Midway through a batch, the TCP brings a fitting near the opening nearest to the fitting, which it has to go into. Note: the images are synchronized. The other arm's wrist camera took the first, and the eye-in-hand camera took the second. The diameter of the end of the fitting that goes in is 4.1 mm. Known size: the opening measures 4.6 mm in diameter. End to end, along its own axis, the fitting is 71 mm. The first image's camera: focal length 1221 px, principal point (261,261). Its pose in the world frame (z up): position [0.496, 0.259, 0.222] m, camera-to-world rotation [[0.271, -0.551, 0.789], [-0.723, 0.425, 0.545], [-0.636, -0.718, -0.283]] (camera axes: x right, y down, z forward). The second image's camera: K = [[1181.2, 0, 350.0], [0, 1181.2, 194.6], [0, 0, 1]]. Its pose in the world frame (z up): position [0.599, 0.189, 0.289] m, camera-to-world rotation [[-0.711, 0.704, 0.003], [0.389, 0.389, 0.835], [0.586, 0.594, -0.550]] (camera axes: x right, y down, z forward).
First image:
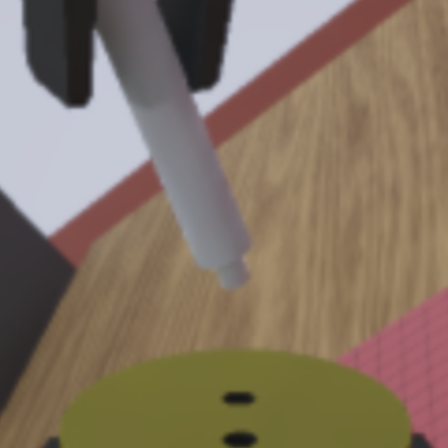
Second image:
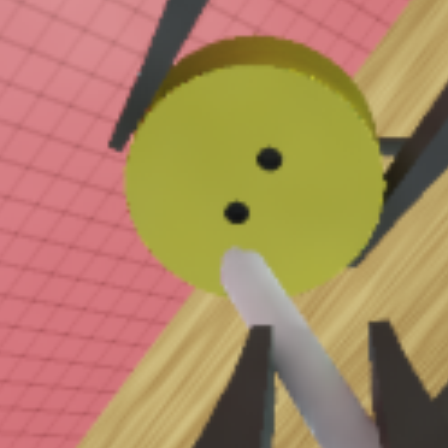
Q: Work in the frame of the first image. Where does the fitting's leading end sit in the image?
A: (236,281)
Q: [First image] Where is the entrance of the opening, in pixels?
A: (239,398)
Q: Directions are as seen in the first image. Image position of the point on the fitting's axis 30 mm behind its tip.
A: (150,75)
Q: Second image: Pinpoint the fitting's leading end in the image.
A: (233,257)
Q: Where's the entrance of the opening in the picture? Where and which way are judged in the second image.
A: (237,213)
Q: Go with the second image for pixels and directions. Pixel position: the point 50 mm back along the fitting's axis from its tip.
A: (352,443)
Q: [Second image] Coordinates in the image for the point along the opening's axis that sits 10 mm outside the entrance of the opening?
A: (234,238)
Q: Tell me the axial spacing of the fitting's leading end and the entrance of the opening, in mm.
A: 17 mm
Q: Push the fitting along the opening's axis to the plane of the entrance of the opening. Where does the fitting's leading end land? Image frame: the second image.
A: (237,214)
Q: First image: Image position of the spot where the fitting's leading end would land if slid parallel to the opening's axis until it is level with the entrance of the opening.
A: (237,398)
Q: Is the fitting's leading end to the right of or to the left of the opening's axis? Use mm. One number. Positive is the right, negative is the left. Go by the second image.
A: 0
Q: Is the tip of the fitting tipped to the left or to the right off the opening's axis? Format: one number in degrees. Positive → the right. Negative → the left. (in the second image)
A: -21.0
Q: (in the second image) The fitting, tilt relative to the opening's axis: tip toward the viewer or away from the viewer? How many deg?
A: Toward, 1.5°
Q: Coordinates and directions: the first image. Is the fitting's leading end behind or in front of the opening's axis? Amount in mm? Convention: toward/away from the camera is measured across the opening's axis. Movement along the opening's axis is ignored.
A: 0 mm
